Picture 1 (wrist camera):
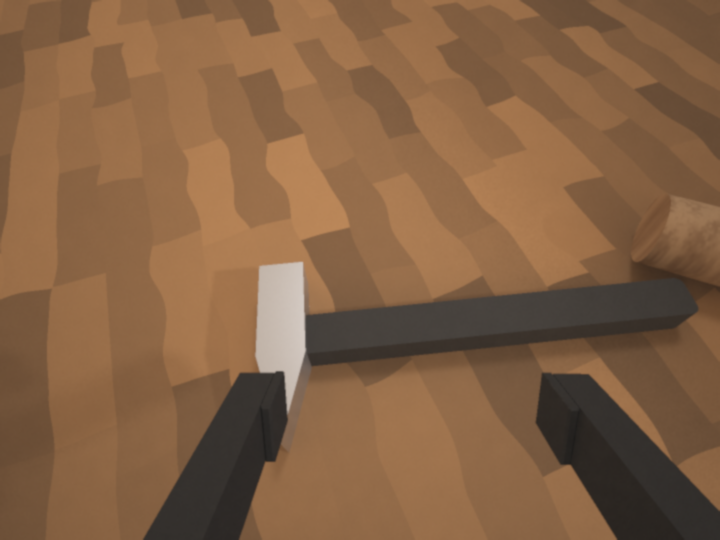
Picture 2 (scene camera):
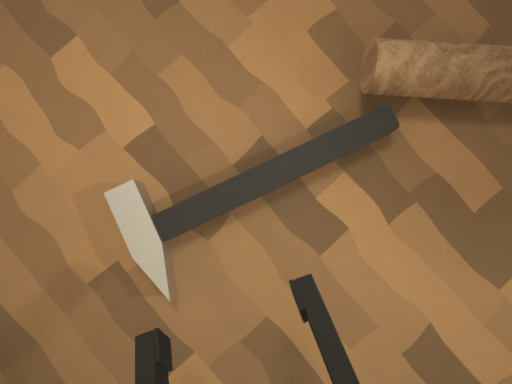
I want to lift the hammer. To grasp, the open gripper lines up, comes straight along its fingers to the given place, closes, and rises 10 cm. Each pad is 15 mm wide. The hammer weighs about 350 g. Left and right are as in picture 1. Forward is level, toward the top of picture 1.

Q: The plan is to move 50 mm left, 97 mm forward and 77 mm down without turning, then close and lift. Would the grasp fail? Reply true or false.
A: false

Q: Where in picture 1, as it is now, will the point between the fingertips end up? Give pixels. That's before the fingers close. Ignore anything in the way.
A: (297, 260)

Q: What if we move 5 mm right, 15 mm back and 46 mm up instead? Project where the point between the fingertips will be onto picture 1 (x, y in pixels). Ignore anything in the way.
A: (474, 407)

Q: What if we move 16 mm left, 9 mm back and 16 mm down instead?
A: (353, 447)
